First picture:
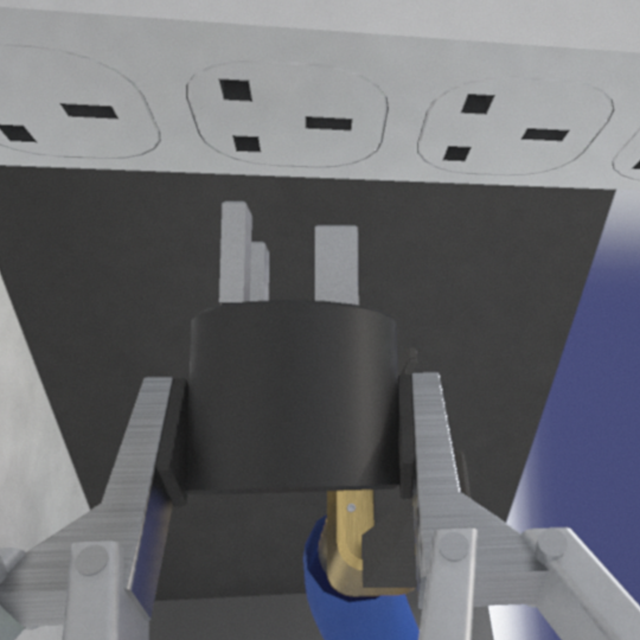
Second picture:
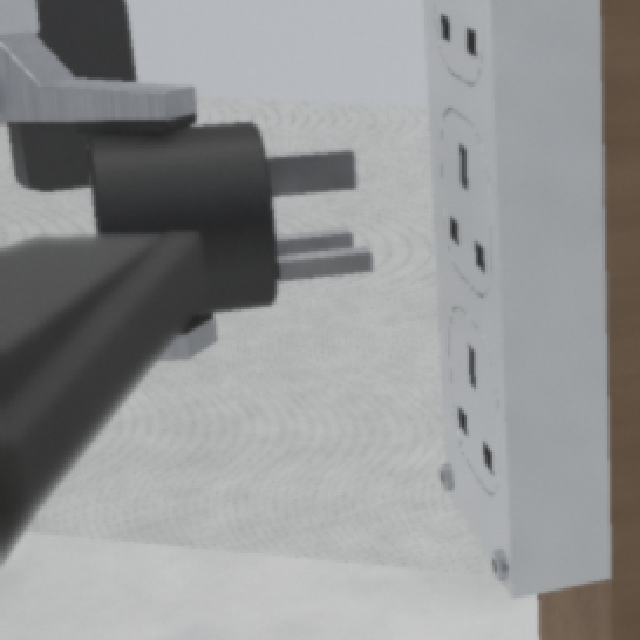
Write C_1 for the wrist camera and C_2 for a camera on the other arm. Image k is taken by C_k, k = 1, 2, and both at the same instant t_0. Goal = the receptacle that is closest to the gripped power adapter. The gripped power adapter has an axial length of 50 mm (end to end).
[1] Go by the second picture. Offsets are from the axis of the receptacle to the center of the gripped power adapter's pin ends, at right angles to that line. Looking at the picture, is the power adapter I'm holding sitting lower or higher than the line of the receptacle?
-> higher

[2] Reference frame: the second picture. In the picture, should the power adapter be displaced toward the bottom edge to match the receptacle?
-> Yes

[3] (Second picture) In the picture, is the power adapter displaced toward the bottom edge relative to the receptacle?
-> No
